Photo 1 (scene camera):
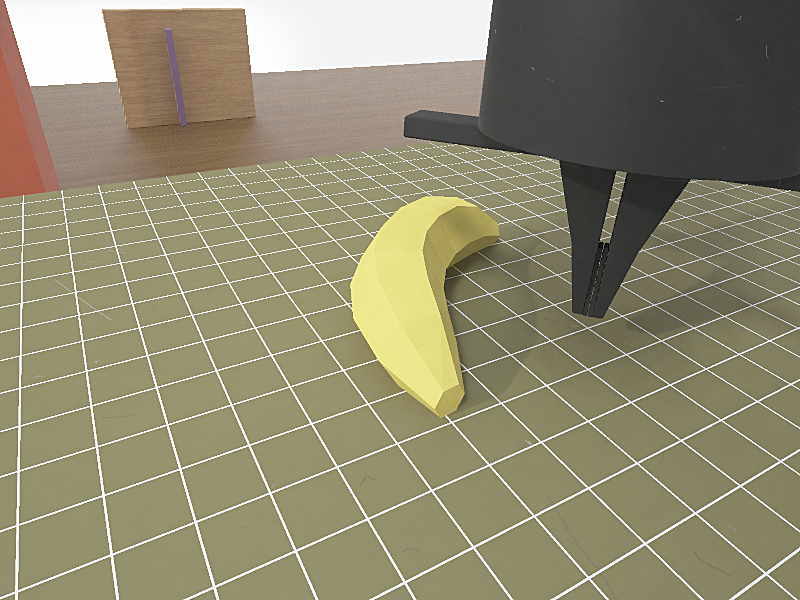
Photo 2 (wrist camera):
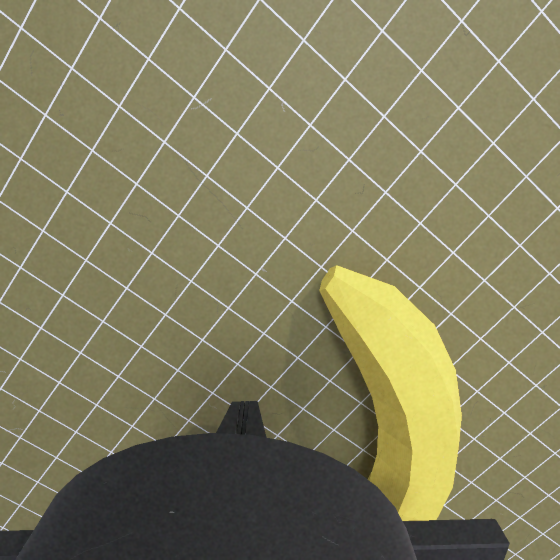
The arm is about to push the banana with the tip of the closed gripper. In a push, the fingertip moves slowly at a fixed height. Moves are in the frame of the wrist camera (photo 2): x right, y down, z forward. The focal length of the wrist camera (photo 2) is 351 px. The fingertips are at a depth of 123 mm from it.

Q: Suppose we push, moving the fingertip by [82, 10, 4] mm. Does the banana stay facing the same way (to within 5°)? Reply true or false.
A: false
